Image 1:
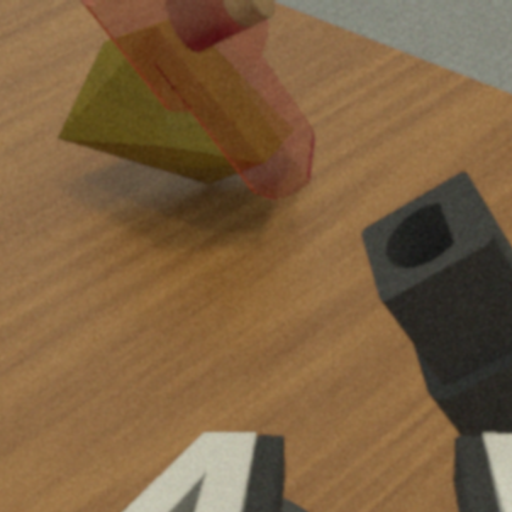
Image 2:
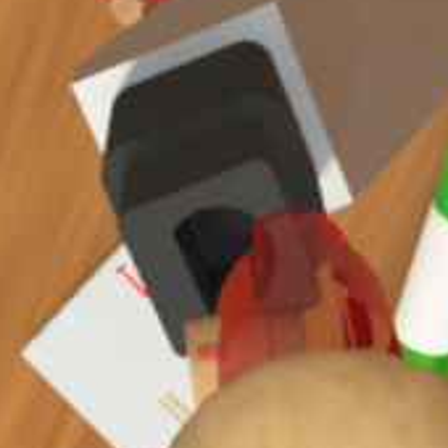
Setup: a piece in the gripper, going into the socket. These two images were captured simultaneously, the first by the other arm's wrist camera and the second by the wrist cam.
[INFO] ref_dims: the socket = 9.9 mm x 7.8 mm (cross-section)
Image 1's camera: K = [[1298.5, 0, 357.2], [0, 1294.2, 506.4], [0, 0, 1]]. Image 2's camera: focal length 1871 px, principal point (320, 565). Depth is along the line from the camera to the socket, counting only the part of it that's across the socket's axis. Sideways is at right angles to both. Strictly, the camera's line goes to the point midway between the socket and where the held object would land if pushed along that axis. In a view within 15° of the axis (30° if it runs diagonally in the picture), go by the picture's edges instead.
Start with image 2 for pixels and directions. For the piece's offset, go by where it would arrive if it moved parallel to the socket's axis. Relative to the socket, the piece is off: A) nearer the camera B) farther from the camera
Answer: A
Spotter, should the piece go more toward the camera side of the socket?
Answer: No
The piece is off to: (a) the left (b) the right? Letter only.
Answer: b
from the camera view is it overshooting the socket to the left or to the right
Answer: to the right
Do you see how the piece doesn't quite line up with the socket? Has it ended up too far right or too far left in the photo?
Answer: It's ended up too far right.
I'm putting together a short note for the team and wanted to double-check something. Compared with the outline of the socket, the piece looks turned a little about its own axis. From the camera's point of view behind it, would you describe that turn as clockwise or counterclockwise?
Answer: Clockwise
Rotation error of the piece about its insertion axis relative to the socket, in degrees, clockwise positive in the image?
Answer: +15
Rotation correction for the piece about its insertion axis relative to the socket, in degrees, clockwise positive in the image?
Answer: -15
